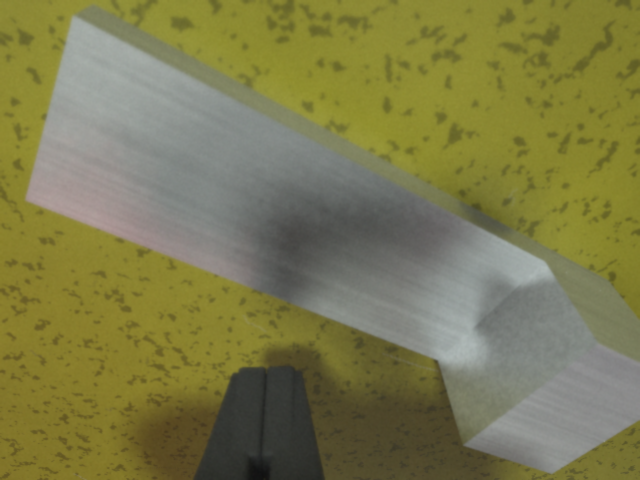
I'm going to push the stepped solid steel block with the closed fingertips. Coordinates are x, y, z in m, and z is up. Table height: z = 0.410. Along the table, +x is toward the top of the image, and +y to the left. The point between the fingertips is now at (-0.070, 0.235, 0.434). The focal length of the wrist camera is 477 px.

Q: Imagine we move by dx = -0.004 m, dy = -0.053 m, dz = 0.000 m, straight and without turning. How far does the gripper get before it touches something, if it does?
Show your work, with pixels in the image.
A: Path of the gripper's tip: (268, 382) to (477, 384)
Height above the table: 0.024 m to 0.024 m
After 0.040 m, a finger hits the stepped solid steel block at (474, 438).
Answer: About 0.040 m

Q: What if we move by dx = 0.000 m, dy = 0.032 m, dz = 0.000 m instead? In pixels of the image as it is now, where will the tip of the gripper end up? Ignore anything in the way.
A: (136, 385)

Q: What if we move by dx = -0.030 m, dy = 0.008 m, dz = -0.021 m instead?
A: (251, 387)

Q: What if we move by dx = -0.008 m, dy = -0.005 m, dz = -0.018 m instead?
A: (289, 347)
